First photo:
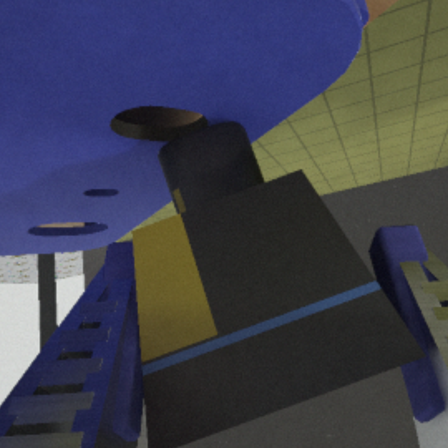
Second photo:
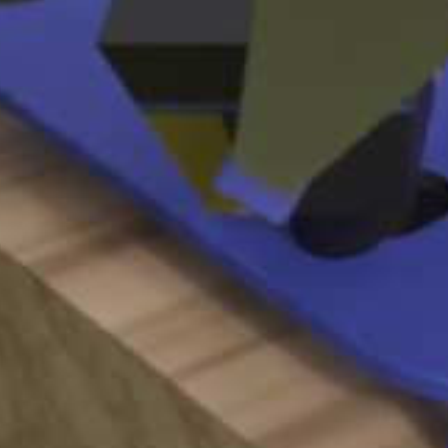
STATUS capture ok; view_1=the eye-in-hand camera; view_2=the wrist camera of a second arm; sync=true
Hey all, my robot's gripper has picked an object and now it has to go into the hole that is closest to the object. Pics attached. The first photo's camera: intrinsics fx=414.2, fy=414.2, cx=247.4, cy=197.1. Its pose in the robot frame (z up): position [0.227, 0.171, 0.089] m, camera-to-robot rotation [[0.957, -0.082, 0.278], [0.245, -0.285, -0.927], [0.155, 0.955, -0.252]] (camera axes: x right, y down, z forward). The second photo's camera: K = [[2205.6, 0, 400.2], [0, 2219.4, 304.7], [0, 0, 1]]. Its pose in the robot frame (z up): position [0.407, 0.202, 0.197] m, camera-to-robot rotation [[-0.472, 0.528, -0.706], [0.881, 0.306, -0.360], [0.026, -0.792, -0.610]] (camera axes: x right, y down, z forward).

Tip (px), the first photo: (200, 140)
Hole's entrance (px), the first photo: (160, 125)
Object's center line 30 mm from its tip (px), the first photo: (264, 319)
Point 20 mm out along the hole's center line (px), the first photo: (175, 254)
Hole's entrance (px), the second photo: (393, 202)
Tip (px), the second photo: (346, 212)
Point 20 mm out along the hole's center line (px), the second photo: (398, 41)
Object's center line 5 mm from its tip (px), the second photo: (339, 177)
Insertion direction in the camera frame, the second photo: [-0.03, 0.79, 0.61]
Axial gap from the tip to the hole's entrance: 2 mm
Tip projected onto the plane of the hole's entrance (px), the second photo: (346, 224)
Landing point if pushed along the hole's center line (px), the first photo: (199, 130)
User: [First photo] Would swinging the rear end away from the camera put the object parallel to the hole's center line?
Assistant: No
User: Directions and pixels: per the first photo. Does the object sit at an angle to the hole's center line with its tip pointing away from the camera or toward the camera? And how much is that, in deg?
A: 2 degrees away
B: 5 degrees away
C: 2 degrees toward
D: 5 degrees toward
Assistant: D
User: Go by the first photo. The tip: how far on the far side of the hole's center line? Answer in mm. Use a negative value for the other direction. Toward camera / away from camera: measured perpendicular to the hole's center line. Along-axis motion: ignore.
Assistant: 3
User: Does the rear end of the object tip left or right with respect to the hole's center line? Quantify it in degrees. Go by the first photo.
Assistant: Right, 12 degrees
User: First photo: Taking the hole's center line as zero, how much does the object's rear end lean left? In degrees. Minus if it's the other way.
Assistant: -12
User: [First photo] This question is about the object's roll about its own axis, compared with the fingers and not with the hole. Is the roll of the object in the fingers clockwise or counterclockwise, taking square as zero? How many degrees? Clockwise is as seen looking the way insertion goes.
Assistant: Counterclockwise, 3 degrees
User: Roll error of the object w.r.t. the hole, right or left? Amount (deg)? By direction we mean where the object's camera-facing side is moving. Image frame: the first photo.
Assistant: Left, 38 degrees
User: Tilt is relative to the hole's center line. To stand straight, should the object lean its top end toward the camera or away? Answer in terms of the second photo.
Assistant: away
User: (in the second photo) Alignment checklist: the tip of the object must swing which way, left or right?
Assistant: left
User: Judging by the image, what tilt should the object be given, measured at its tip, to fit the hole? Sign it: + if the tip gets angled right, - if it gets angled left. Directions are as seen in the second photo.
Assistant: -9°
